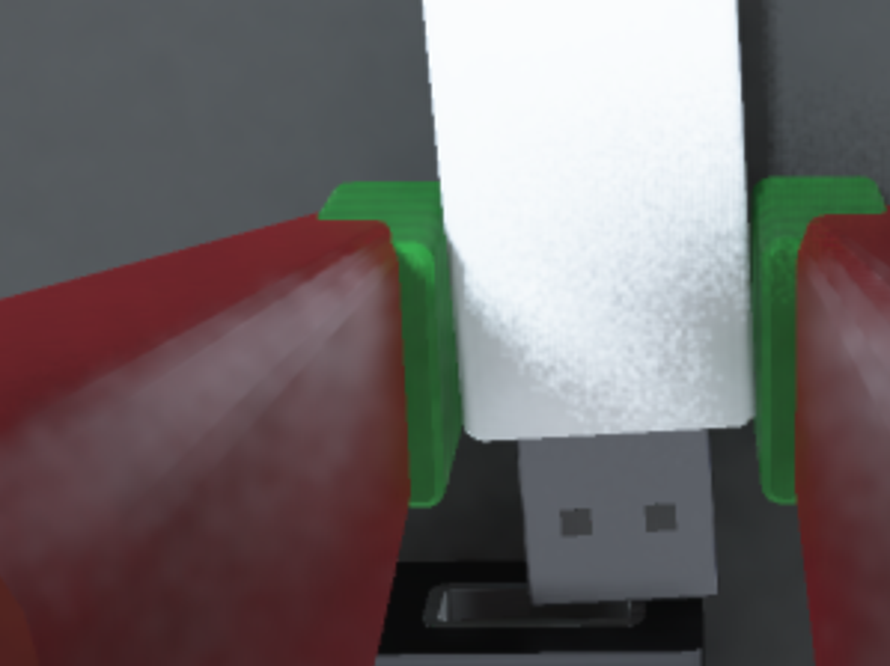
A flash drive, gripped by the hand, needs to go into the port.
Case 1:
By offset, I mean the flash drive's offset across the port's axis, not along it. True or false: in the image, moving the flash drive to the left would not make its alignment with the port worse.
True
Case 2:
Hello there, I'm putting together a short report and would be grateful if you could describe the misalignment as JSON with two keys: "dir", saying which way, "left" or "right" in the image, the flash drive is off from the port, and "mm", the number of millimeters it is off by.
{"dir": "right", "mm": 6}
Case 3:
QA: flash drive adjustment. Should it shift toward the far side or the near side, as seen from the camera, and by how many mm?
Far side, 1 mm
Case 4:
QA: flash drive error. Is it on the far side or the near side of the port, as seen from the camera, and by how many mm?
Near side, 1 mm
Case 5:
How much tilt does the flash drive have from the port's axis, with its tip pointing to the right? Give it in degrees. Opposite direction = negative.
+3
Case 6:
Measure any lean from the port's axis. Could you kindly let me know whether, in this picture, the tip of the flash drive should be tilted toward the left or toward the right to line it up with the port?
The tip should be tilted toward the left.
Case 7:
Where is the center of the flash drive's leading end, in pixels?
(625, 588)
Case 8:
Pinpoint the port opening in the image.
(535, 604)
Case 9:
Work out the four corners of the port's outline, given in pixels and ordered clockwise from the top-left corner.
(444, 590), (631, 588), (629, 619), (437, 621)
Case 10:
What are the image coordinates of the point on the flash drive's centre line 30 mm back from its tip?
(592, 130)
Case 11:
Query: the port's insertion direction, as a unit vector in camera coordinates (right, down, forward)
[0.01, 0.95, 0.31]
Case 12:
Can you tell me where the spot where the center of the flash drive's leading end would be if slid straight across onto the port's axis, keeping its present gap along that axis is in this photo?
(535, 585)
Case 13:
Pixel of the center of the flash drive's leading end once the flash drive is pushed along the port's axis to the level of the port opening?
(625, 607)
